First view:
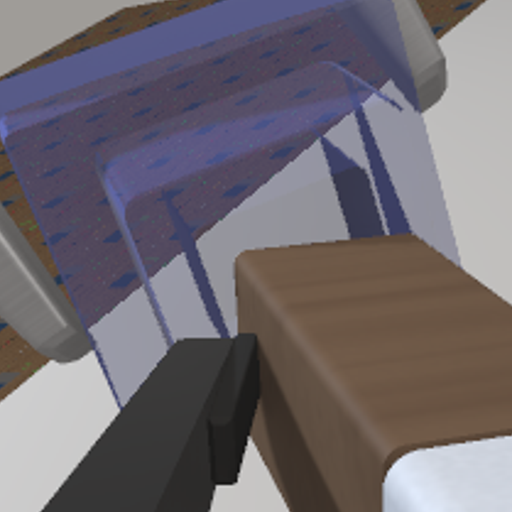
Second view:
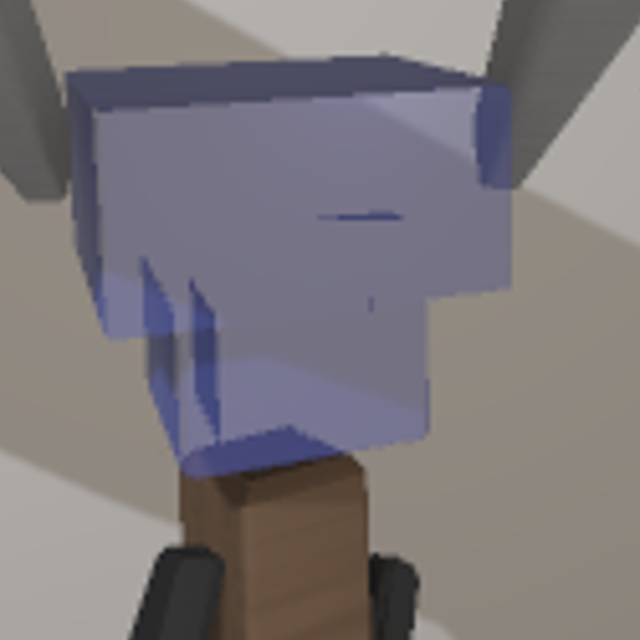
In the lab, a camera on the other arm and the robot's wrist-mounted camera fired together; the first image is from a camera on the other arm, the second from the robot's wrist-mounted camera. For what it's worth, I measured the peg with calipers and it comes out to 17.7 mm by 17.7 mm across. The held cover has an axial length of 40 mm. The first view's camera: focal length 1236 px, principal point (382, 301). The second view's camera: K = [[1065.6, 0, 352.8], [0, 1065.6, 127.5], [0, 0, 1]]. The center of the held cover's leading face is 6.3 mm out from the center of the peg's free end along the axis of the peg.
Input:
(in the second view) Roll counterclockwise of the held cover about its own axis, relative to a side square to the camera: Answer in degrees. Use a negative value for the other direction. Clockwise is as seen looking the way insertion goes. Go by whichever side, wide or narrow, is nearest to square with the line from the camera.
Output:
15

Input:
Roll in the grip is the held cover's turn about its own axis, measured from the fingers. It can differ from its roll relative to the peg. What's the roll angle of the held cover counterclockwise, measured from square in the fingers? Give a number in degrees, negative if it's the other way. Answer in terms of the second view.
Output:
15

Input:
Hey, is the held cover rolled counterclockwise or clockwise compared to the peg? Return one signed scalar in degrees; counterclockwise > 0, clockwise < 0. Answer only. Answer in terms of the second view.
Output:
-16

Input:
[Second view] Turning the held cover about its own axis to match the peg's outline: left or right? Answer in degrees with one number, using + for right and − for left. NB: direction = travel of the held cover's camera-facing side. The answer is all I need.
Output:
16

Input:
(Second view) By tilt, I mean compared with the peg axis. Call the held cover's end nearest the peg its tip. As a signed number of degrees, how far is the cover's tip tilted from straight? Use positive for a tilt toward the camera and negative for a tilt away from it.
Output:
-6°

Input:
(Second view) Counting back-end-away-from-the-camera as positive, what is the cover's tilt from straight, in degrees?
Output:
-6 degrees

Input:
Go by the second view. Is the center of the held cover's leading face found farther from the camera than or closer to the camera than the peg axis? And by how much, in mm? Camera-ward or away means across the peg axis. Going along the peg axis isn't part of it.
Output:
closer, 3 mm

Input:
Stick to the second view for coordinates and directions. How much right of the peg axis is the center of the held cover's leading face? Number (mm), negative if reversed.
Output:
1

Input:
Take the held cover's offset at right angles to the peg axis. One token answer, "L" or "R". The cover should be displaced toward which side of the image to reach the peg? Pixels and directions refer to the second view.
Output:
L
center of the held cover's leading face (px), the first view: (305, 277)
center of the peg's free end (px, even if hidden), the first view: (327, 326)
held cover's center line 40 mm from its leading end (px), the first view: (209, 164)
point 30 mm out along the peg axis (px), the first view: (260, 248)
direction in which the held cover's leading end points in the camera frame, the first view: [0.36, 0.37, -0.86]
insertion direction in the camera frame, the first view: [0.30, 0.29, -0.91]
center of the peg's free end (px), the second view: (270, 451)
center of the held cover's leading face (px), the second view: (280, 408)
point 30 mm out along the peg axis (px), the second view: (264, 211)
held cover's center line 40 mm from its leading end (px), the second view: (270, 80)
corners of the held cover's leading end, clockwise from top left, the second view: (145, 381), (352, 351), (435, 438), (185, 483)
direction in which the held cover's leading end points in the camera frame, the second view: [0.02, 0.99, 0.17]
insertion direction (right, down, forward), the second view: [0.02, 1.00, 0.05]
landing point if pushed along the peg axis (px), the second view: (281, 459)
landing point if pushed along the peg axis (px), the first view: (322, 295)

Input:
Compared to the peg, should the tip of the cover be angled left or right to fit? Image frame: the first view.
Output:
Left.

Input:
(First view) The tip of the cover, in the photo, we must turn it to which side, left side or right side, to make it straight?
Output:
left
